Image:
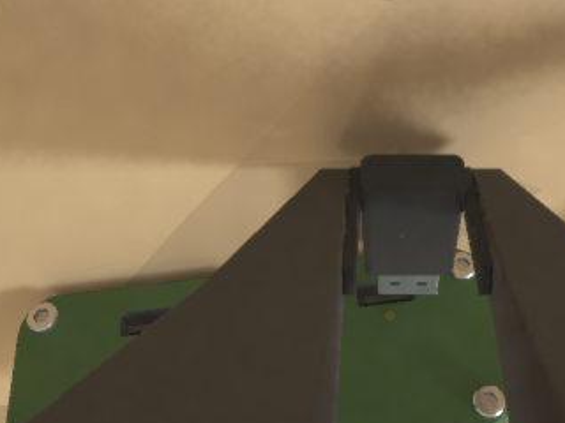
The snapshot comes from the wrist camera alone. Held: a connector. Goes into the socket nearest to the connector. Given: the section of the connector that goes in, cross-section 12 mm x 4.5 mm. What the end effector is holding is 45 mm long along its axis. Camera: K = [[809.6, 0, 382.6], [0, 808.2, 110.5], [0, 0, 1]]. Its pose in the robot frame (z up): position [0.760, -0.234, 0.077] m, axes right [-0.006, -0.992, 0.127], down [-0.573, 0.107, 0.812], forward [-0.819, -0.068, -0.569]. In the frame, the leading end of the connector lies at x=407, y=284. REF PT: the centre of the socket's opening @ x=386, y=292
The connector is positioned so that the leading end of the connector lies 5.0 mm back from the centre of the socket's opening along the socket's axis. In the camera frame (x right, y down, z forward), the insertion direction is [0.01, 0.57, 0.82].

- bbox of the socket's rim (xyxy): [355, 277, 418, 307]
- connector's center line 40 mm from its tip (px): x=411, y=188
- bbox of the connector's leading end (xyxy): [378, 274, 436, 294]
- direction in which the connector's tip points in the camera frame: [0.01, 0.57, 0.82]
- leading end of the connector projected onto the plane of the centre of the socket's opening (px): x=406, y=293
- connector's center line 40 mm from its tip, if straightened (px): x=411, y=188

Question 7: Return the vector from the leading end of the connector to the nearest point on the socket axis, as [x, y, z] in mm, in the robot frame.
[0.0, 4.2, -0.9]

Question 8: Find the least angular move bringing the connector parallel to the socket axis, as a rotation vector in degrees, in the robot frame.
[0, 0, 0]

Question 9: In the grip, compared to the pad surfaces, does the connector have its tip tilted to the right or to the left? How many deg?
0°

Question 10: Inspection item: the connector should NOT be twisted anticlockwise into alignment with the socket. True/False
False

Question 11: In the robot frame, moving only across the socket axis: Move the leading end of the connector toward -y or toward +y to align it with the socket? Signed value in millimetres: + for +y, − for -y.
4

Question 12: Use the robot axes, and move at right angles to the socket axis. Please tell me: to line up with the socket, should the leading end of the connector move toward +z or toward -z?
-z

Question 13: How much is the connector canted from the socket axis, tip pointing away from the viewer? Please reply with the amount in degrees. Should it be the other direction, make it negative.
0
